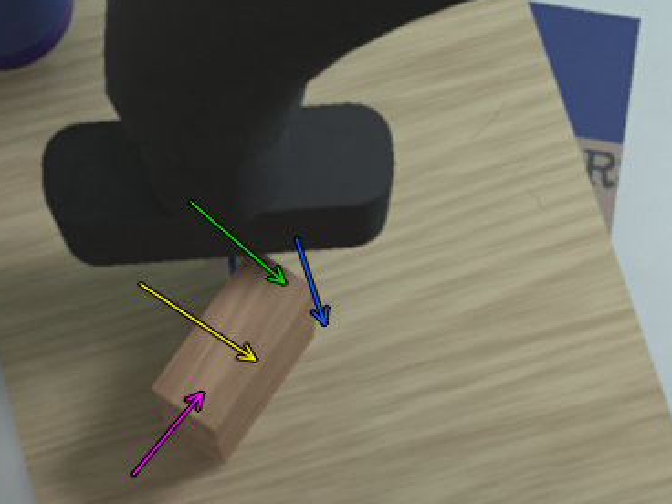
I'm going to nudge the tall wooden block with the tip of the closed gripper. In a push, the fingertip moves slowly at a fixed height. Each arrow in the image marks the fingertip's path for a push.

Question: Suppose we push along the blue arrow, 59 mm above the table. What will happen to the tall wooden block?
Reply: It slides, and turns clockwise by about 25° (seen from above).
